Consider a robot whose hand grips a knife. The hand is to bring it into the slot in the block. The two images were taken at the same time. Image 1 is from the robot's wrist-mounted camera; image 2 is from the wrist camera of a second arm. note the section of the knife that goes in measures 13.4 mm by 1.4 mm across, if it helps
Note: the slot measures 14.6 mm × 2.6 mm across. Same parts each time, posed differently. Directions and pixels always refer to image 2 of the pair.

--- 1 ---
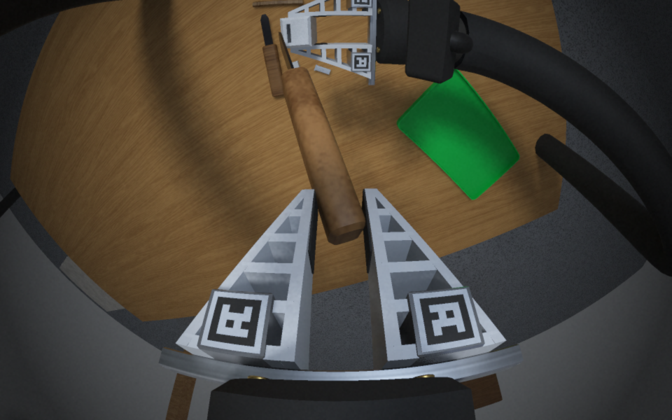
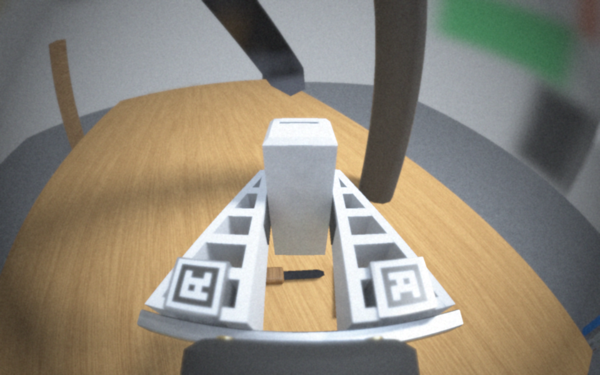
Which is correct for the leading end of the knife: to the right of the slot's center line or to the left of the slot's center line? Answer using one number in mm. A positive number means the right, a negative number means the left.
-0.2
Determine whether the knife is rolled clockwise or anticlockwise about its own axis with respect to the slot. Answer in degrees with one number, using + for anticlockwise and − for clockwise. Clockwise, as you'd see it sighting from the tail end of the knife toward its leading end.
0
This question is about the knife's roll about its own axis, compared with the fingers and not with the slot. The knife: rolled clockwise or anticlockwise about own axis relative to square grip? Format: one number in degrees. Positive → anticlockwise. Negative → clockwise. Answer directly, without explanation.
-5
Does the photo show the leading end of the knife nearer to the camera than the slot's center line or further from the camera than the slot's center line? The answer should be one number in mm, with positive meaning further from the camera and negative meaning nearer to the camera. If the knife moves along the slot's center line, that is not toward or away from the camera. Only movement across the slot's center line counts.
4.8
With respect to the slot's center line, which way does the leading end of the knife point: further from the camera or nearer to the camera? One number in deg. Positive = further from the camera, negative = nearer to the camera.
19
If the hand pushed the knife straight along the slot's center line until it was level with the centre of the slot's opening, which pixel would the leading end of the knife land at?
x=297, y=117
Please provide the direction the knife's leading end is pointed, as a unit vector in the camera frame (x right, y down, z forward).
[0.48, 0.48, 0.73]
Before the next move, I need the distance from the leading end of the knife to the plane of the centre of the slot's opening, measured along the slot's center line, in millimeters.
10.4 mm

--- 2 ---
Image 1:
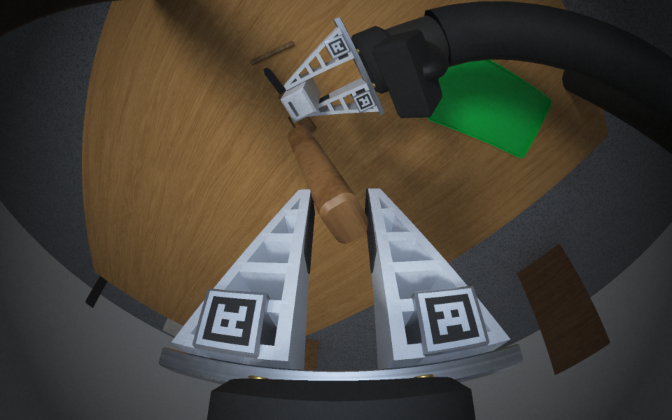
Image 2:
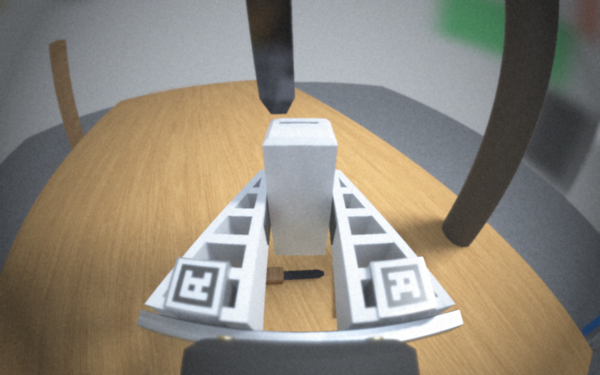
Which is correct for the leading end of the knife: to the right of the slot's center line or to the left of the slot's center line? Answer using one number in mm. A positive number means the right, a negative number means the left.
-7.5
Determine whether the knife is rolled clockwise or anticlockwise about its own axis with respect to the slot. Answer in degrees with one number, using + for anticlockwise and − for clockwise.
-1
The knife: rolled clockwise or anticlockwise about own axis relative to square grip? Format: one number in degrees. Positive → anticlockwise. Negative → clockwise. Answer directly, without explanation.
25
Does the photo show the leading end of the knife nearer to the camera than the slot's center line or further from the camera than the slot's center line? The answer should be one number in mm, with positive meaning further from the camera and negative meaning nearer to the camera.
7.2
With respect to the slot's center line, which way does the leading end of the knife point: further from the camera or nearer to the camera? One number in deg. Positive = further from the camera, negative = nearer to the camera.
19
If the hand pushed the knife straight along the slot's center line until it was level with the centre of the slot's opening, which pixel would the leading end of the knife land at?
x=278, y=116
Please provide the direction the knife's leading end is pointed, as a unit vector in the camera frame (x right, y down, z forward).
[0.02, 0.57, 0.82]
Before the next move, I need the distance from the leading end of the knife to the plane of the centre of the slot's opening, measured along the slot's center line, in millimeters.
1.1 mm

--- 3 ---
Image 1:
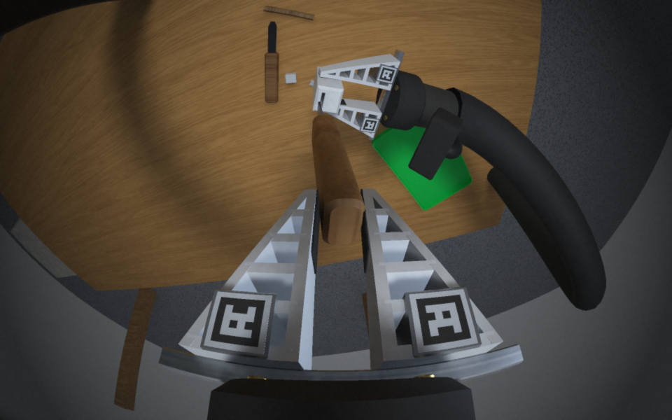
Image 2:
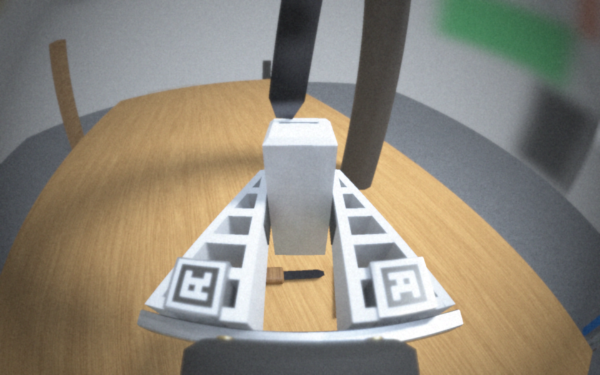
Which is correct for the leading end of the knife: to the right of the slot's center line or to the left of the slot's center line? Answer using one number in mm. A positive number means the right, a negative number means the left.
-5.3
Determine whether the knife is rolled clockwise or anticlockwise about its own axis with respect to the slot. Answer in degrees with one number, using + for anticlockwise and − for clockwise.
6
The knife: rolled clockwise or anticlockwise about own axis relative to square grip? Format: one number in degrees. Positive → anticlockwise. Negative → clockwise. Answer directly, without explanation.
-6
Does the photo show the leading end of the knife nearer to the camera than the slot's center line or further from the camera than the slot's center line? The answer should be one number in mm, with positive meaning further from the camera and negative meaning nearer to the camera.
2.6
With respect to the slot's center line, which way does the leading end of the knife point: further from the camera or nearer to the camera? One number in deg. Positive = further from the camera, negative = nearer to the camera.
2
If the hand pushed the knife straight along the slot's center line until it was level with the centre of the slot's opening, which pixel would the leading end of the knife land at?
x=284, y=119
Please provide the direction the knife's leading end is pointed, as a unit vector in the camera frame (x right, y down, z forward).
[-0.15, 0.78, 0.61]
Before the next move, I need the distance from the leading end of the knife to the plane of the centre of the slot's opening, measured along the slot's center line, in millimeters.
0.6 mm

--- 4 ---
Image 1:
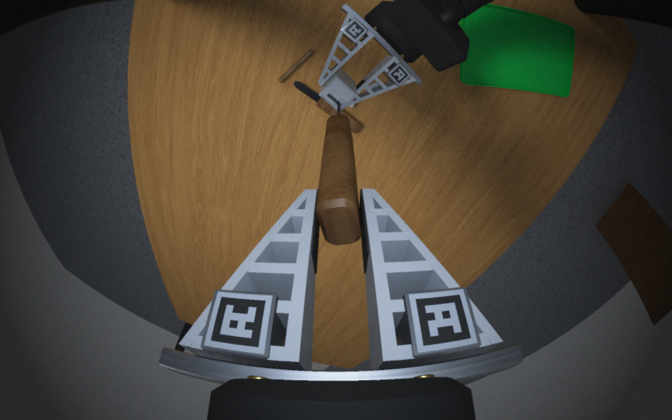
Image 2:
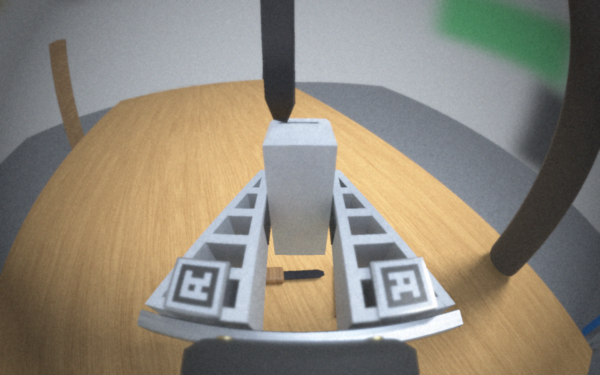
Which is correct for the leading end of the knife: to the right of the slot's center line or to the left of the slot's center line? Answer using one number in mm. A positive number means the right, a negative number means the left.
-6.8
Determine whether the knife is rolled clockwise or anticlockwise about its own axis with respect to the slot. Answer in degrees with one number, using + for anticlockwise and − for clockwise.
-36
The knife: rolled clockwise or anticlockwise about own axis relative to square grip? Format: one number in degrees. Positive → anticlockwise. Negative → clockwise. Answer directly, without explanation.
10
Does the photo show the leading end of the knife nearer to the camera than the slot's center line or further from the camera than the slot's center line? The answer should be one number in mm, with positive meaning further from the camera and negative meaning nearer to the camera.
0.9
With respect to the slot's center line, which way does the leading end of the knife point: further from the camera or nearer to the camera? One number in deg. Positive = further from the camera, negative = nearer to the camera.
1
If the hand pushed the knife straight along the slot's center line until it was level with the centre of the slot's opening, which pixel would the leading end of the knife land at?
x=280, y=121
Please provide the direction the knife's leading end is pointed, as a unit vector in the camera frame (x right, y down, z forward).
[0.00, 0.79, 0.62]
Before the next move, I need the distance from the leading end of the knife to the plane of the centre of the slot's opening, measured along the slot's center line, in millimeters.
0.2 mm

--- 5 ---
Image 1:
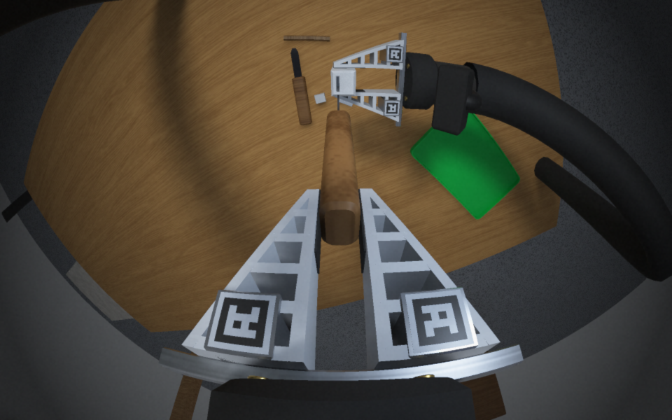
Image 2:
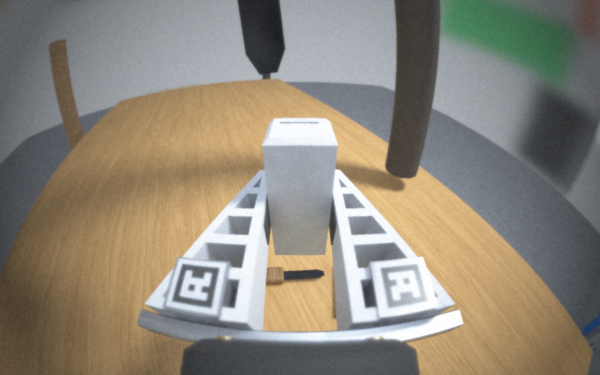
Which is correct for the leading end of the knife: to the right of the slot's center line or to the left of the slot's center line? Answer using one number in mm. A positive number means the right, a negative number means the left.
-10.1
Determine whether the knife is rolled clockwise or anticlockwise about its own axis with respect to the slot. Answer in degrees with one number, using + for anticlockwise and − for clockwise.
0
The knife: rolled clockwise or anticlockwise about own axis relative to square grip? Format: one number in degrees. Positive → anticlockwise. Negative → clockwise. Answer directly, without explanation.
0
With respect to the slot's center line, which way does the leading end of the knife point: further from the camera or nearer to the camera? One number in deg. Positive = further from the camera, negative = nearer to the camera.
1
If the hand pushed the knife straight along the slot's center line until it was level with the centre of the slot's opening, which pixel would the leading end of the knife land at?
x=271, y=122
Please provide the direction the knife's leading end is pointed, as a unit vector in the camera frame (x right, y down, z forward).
[0.10, 0.79, 0.61]
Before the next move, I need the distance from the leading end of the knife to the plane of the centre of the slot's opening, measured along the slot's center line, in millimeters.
18.6 mm
